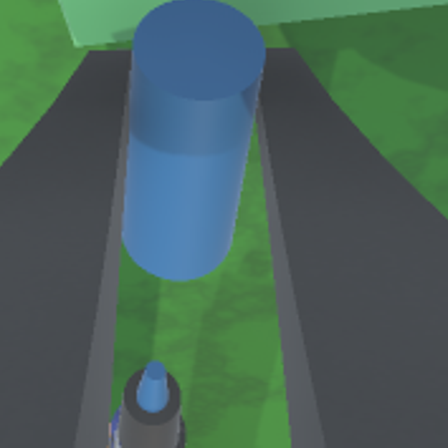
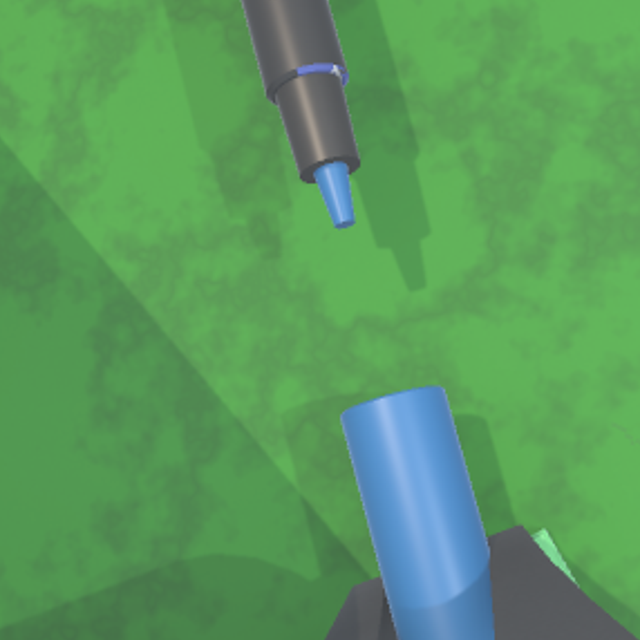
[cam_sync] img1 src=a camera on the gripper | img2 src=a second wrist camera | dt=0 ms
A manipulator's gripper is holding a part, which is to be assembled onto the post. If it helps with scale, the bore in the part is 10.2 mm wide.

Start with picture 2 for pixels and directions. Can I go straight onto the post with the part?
Not yet. Shift the part 7.7 mm to the near side. Then slide it straight on.
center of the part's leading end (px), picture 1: (176, 229)
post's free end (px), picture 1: (155, 370)
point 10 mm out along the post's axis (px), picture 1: (159, 334)
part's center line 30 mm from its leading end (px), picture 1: (194, 80)
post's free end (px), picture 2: (345, 224)
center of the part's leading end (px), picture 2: (391, 401)
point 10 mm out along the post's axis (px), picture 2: (365, 298)
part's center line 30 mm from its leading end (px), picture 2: (453, 629)
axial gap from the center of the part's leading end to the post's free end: 22.3 mm
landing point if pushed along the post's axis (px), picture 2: (348, 242)
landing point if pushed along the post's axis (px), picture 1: (165, 317)
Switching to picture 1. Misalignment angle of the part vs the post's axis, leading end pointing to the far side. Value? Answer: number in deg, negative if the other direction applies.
0
